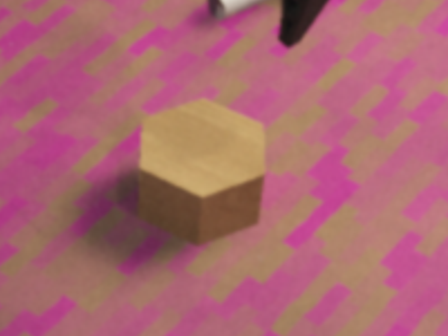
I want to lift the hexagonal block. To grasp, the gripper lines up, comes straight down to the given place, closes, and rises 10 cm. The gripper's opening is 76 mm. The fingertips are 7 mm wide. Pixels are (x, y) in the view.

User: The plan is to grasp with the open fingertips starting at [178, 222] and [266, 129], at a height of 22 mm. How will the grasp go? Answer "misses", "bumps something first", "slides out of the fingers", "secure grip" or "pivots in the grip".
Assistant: secure grip
